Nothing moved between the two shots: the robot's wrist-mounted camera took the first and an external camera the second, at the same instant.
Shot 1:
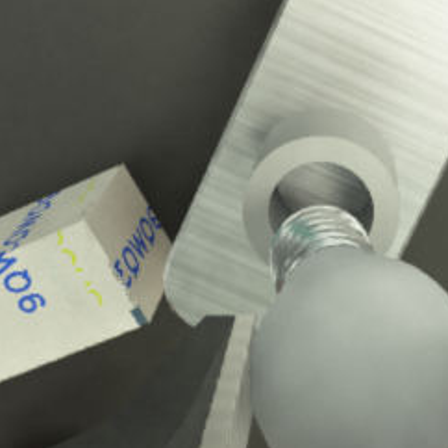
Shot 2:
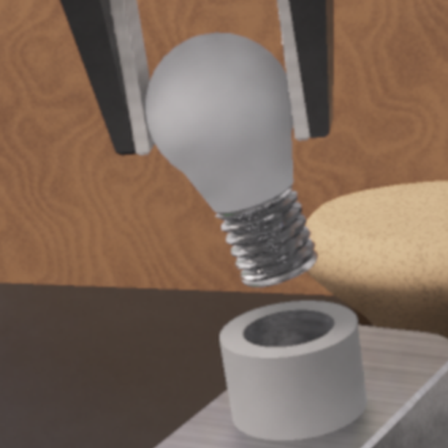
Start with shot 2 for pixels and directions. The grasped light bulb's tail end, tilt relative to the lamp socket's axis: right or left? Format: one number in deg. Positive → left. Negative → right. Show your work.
Leading end at (281, 270)
30 mm back along its center line: (208, 74)
If it were straight, that would be at (252, 65)
The difference has a component of 45.6 px left
At about 7.36 px/mm, that's 45.6 / 7.36 = 6.2 mm
Its tail end leans asin(6.2 / 30) = 12° that way, so its leading end points right
So: 12
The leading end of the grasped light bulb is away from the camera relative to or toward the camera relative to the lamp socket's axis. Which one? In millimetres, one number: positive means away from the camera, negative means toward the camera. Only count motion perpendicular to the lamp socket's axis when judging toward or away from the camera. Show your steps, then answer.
Shot 2: leading end at (281, 270), lamp socket at (288, 328)
Shot 1: leading end at (318, 250), lamp socket at (321, 212)
Let g be the gap along the axis, d the offset away from shot 2's camera, and s the offset to the right in shot 2
s ≈ 0.2 mm
In shot 2 it looks 8.4 mm out along the axis: 0.92 g + 0.39 d = 8.4
In shot 1 it looks 4.4 mm out along the axis: 0.39 g + 0.89 d + 0.24 s = 4.4
Solving: g = 8.7 mm, d = 1.1 mm
So: 1.1
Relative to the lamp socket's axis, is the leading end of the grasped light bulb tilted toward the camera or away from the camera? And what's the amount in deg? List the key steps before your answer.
If it were straight, the grasped light bulb would be seen about 69° from end-on
It's seen about 72° from end-on
Its tail end leans 72 - 69 = 3° away from the camera, so its leading end points toward the camera
So: Toward, 3 degrees
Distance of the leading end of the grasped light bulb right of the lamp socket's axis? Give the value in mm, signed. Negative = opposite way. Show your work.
Leading end at (281, 270), lamp socket at (288, 328)
Gap along the axis ≈ 8.7 mm
Pushed straight in, it lands at (289, 325)
Its miss has a component of 1.0 px right
Scale that way ≈ 6.89 px/mm
Offset = 1.0 / 6.89 = 0.1 mm
So: 0.1
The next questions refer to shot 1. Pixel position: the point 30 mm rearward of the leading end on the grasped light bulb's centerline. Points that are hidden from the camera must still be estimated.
(375, 404)
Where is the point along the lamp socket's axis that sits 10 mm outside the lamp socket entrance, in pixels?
(317, 246)
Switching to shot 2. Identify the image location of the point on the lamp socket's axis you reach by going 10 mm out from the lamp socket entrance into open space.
(279, 264)
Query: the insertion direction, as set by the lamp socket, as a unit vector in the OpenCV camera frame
[0.10, 0.92, 0.38]
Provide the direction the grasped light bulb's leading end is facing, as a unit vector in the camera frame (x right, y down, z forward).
[0.31, 0.88, 0.35]
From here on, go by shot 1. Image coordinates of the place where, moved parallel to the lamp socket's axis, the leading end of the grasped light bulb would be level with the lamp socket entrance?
(321, 220)
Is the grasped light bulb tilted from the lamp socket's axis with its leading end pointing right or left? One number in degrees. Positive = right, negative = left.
-12
